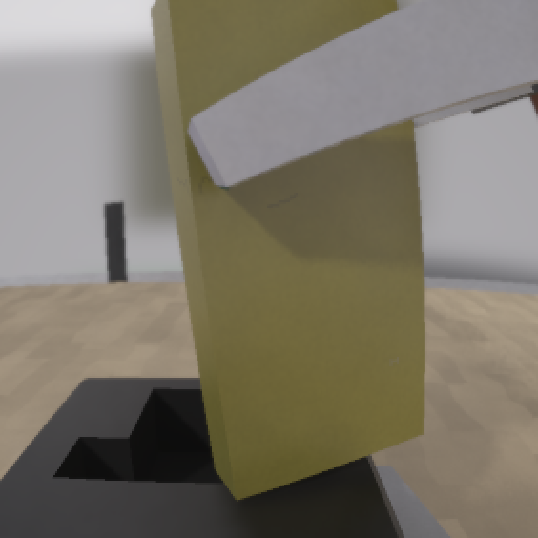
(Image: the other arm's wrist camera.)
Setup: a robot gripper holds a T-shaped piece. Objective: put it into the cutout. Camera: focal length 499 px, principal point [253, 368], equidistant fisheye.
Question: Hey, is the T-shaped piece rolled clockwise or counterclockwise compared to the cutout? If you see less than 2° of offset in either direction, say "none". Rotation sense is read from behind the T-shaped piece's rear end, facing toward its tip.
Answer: counterclockwise
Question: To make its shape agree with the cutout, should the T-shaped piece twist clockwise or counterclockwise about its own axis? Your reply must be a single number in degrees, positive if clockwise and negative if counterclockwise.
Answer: 22
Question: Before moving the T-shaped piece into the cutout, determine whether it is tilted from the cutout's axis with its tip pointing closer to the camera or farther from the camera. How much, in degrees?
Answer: 0°
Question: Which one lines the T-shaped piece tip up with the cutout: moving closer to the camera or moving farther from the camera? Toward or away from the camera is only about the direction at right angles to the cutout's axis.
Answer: farther
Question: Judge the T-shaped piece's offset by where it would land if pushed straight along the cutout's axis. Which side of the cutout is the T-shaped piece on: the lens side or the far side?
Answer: the lens side
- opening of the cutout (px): [183, 427]
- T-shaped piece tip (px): [290, 425]
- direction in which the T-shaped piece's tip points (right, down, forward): [0.11, 0.93, 0.34]
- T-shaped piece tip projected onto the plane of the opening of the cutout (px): [290, 433]
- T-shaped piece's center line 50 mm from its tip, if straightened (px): [296, 79]
